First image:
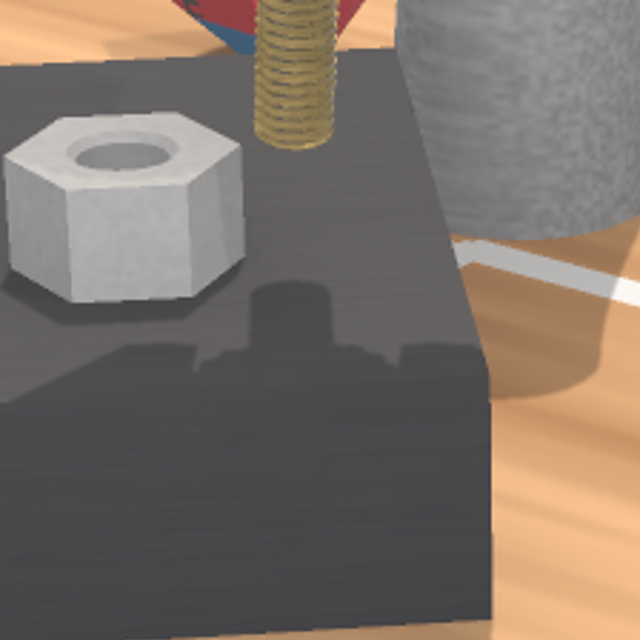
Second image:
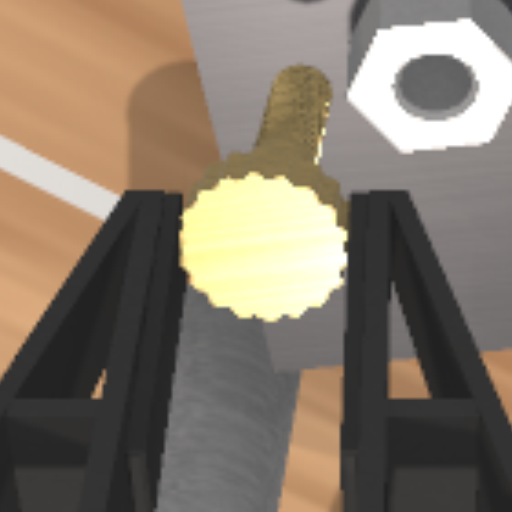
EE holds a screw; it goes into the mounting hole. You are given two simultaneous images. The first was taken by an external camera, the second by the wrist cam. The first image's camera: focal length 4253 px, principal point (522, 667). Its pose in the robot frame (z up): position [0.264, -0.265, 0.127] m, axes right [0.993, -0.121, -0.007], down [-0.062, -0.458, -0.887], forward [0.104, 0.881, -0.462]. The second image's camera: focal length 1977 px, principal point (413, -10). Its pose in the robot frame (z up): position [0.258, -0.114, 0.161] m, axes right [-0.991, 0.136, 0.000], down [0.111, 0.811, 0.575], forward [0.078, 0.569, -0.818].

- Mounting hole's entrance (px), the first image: (122, 150)
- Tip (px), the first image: (293, 131)
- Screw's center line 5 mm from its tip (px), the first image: (295, 58)
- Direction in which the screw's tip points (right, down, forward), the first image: [-0.06, 0.80, 0.60]
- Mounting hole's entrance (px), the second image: (435, 87)
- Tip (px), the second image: (302, 90)
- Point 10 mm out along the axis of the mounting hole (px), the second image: (436, 168)
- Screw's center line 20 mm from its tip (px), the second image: (267, 227)
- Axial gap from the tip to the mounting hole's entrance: 0.0015 m
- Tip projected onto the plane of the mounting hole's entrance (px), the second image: (303, 78)
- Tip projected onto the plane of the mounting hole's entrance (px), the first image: (294, 155)
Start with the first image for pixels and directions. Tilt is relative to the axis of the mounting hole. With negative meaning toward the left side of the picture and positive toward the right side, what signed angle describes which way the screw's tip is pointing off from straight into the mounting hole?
-3.2°
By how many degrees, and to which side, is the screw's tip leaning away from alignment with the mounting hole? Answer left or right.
3.2 degrees, left
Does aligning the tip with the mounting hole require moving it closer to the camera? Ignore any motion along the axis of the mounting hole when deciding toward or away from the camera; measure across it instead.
No
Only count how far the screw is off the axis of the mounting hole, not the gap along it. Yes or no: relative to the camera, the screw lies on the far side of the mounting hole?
No
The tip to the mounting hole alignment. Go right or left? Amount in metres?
Left, 0.0105 m
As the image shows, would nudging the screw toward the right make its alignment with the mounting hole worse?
Yes
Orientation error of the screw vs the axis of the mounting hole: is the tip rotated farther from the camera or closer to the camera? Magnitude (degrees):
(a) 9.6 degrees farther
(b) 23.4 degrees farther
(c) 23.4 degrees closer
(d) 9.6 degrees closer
a
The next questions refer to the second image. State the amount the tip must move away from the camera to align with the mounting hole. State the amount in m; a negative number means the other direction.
0.0005
